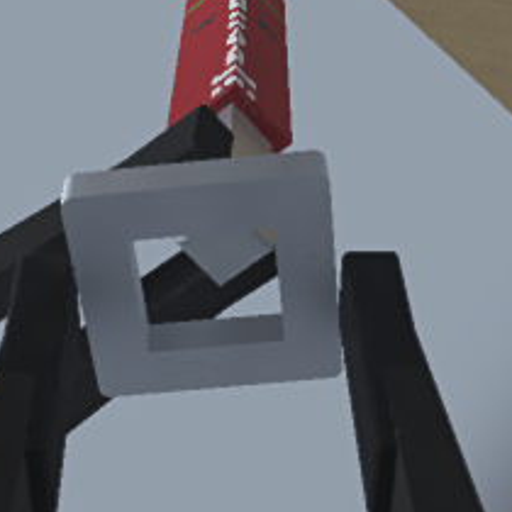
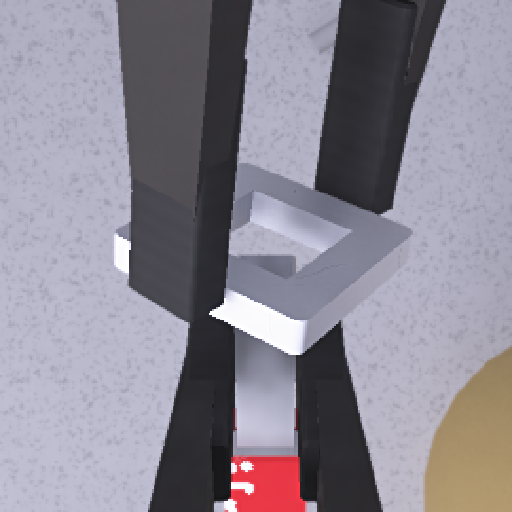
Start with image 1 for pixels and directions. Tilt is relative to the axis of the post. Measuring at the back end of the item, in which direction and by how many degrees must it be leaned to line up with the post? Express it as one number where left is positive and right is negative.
+3°

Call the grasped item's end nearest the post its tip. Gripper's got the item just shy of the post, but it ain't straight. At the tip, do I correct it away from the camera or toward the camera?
Away

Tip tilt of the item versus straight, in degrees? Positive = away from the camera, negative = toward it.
-6°

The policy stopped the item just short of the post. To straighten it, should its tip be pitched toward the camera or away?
Its tip should be pitched away from the camera.

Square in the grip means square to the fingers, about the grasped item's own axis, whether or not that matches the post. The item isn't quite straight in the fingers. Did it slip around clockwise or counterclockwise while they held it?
It slipped around counterclockwise, 6 degrees.

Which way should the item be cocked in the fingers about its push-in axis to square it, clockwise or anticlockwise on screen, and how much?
clockwise, 6°

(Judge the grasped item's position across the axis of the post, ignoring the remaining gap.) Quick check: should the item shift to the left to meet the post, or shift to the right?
It should shift to the right.

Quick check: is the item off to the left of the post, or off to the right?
It's off to the left.

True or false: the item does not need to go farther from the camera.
True

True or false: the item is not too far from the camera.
False

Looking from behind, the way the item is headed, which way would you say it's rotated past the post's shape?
Clockwise.
